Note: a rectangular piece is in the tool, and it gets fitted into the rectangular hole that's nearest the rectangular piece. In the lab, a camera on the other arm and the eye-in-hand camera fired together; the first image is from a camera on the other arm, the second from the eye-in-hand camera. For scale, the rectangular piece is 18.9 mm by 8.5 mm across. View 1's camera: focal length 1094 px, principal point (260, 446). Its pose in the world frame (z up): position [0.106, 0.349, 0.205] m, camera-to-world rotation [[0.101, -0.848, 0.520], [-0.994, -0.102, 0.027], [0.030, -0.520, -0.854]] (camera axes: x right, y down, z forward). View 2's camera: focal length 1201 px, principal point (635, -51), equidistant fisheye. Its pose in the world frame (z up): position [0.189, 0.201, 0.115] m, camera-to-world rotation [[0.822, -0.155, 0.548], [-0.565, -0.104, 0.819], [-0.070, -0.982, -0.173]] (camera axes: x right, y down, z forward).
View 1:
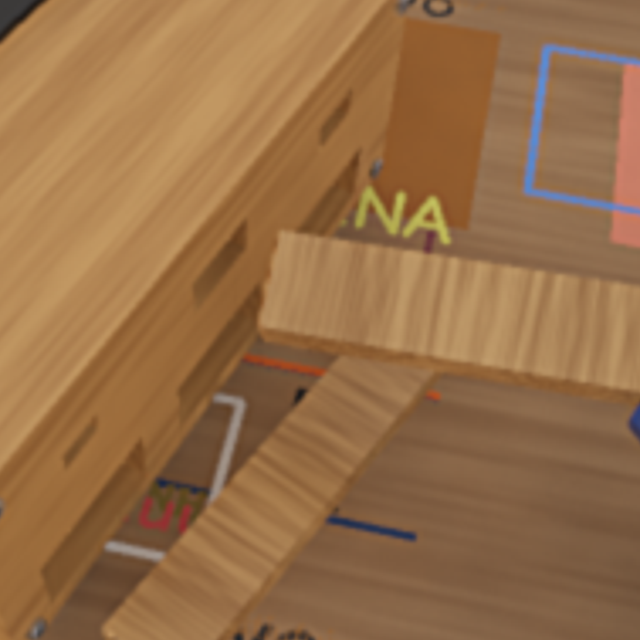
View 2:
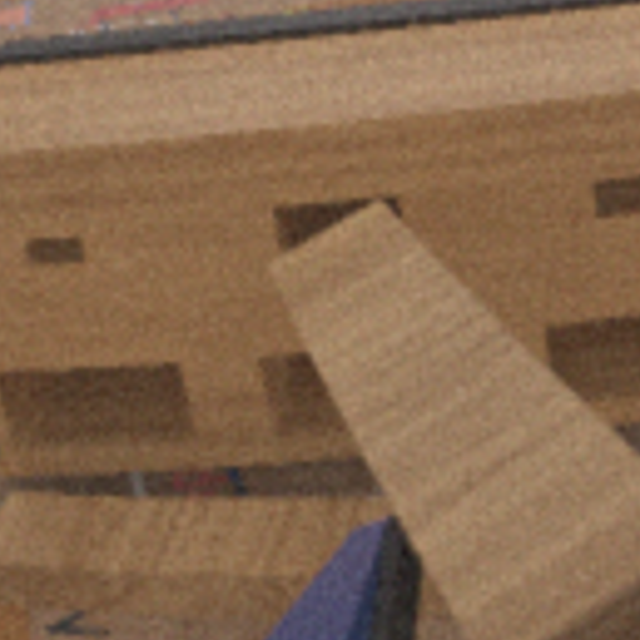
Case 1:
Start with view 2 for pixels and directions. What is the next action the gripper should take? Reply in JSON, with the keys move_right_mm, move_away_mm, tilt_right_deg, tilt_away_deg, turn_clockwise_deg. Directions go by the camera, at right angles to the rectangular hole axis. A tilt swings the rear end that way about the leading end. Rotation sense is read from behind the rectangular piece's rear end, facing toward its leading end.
{"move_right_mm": -0.1, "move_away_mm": 0.1, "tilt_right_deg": -14, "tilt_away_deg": 9, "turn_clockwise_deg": 20}
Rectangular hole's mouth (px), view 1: (221, 264)
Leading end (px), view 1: (270, 286)
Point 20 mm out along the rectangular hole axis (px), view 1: (314, 307)
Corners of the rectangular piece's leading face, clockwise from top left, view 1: (278, 233), (282, 250), (262, 337), (257, 324)
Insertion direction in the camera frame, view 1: [-0.87, -0.44, 0.24]
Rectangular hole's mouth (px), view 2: (339, 228)
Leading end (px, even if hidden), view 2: (336, 255)
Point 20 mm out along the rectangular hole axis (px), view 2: (331, 283)
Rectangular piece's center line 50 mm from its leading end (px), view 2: (432, 388)
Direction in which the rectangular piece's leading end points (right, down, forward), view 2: [-0.43, -0.05, 0.90]
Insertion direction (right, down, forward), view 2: [-0.18, -0.16, 0.97]
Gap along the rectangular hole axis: 10.6 mm
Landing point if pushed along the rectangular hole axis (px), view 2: (340, 228)
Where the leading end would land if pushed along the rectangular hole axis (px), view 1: (221, 263)
